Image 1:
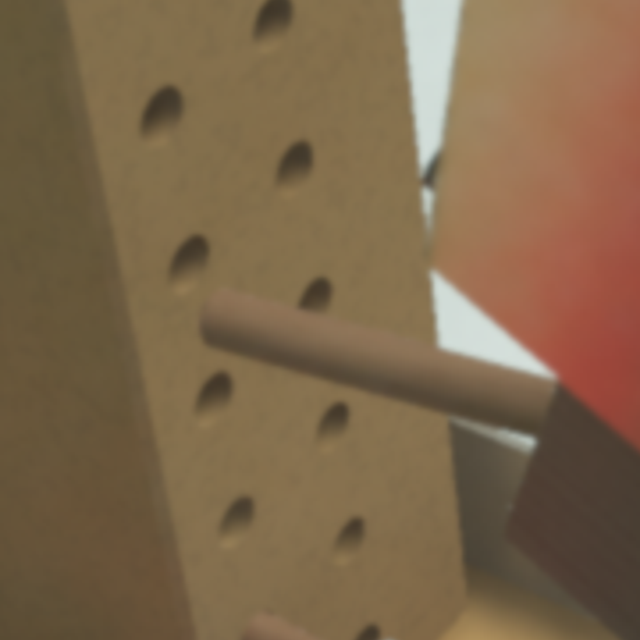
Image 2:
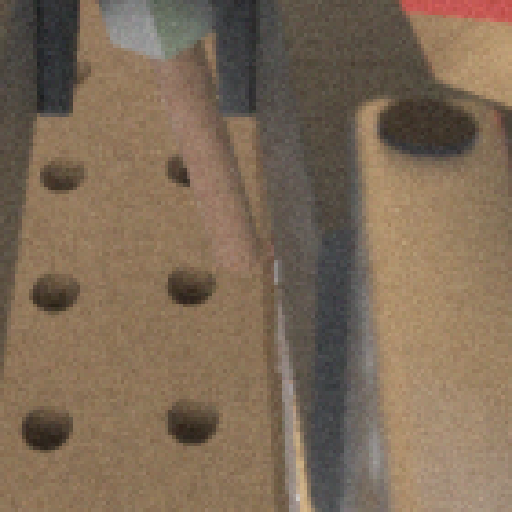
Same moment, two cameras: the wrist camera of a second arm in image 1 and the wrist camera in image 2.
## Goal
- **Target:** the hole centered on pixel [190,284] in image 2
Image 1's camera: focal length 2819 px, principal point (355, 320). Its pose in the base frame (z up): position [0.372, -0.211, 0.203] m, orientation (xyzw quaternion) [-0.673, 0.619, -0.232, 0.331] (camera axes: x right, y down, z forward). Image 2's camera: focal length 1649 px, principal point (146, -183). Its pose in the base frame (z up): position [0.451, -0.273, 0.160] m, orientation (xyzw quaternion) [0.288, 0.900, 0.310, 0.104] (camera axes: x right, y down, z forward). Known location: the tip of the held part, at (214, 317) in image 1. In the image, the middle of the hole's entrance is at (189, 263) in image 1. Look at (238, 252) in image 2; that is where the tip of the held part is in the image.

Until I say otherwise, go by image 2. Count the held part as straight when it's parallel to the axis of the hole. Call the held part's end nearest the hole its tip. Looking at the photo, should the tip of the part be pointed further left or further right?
It should be pointed further left.

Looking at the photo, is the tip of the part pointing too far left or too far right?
It's pointing too far right.

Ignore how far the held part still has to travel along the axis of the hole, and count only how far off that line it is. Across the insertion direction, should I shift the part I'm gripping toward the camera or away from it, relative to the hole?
I should shift it away from the camera.

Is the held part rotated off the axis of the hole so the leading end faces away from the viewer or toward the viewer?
Away

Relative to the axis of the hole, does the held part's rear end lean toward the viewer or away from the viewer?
Toward

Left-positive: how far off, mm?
-4.7 mm

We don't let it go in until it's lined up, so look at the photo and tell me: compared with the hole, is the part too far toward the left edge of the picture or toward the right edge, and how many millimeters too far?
Toward the right edge, 4.7 mm

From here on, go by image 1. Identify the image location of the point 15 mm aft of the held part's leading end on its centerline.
(392, 366)

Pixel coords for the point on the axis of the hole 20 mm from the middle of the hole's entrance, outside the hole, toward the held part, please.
(405, 361)

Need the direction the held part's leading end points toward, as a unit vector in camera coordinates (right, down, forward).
[-0.84, -0.23, 0.49]

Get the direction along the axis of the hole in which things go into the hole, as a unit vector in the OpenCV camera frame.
[-0.79, -0.35, 0.50]

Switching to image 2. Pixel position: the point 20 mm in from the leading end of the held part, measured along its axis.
(197, 119)

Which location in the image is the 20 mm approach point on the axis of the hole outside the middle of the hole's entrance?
(171, 142)

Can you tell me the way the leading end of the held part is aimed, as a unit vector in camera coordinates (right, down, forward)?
[0.20, 0.72, 0.67]

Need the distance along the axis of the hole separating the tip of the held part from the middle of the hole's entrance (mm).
6.7

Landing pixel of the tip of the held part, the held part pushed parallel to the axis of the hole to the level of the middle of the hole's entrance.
(243, 297)

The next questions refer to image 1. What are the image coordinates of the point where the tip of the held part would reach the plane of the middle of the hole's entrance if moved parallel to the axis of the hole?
(143, 284)

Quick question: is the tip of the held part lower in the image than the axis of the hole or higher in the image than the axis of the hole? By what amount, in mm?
2.8 mm lower

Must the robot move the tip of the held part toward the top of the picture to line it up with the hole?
Yes
